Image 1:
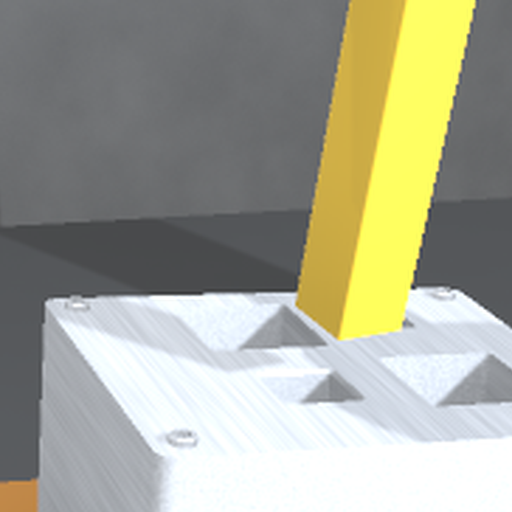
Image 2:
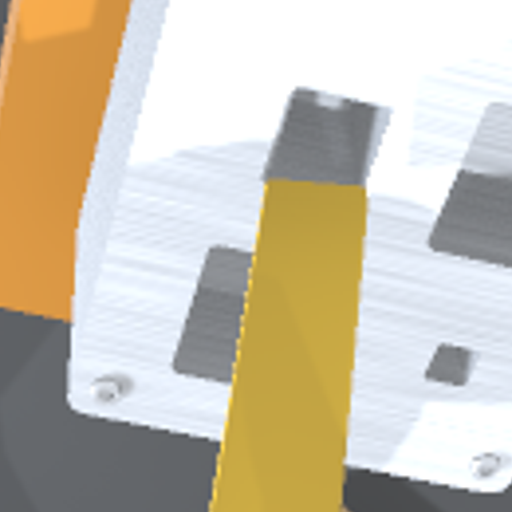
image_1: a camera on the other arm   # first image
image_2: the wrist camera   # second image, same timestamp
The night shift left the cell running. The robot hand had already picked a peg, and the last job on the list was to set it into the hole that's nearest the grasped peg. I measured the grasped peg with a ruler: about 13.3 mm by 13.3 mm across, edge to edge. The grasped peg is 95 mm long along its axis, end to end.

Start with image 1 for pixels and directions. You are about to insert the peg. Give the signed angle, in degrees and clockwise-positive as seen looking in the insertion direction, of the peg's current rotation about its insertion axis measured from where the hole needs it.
-13°
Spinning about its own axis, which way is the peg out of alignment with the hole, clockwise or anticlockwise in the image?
It's out anticlockwise.
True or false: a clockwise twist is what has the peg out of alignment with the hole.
False
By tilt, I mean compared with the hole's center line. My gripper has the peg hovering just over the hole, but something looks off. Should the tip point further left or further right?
Further right.
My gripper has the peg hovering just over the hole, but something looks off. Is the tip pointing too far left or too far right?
Too far left.
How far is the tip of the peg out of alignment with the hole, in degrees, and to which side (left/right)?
3 degrees, left
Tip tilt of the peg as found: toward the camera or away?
As found, the tip is tilted 7° away from the camera.
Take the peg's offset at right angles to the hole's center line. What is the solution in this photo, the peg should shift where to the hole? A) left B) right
A
